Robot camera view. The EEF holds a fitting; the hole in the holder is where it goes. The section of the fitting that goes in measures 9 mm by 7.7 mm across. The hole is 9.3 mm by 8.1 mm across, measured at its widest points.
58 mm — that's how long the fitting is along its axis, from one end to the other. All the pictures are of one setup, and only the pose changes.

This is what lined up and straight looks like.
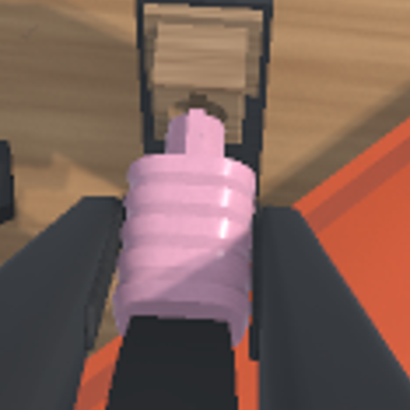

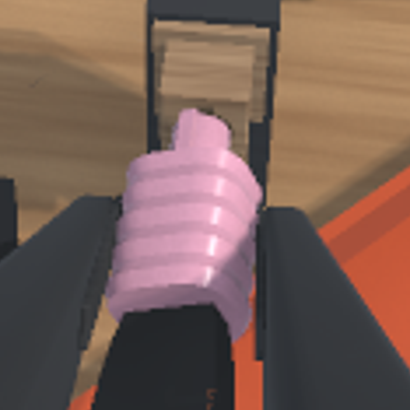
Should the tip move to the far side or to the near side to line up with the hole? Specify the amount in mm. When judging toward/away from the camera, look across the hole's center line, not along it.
Far side, 2.1 mm

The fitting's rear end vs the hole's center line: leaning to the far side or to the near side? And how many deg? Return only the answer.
Far side, 1°
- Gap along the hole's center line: 1.6 mm

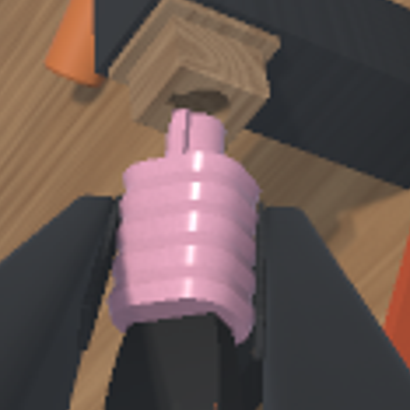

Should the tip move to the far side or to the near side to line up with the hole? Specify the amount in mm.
Near side, 1.0 mm

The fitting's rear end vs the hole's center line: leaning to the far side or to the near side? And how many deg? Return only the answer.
Far side, 12°
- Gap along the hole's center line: 2.0 mm
